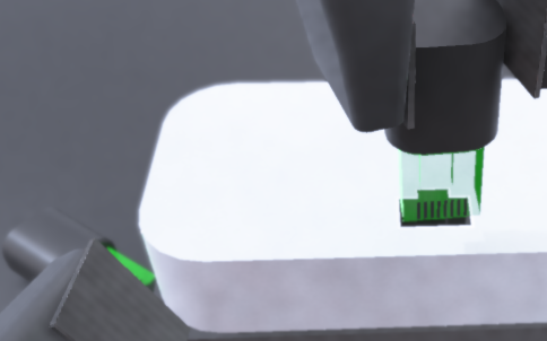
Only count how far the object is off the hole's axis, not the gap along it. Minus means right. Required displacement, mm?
0.7 mm
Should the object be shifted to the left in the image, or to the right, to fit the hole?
It should be shifted to the left.
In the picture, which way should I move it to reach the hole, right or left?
left
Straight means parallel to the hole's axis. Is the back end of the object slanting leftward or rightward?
It slants leftward.
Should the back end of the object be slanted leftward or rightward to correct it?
It should be slanted rightward.
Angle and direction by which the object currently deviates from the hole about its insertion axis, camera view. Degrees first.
3° counterclockwise
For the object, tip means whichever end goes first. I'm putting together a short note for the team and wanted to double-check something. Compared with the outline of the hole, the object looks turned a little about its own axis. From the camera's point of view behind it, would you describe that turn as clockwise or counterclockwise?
Counterclockwise
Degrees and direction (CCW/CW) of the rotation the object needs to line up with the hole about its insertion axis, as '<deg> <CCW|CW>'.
3 CW
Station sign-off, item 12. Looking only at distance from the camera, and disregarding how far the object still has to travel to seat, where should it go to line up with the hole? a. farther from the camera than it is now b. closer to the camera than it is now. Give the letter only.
a
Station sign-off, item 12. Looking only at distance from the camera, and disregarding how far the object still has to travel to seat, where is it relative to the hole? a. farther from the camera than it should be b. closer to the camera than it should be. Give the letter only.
b
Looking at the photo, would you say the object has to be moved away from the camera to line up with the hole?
Yes
